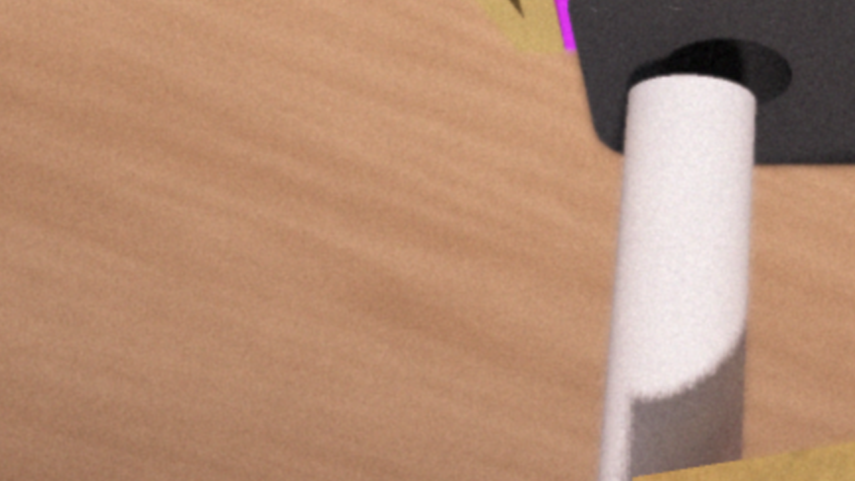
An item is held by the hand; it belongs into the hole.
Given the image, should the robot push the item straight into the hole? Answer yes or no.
No. Swing the item's rear end 10° closer to the camera, pivoting on its leading end. Move the item 3 mm right. Then guide it straight in.
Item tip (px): x=692, y=99
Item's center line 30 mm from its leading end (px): x=671, y=450
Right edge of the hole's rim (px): x=792, y=77
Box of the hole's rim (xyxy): [659, 38, 791, 109]
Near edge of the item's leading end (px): x=691, y=76
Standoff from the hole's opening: 3 mm
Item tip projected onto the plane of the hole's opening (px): x=693, y=73
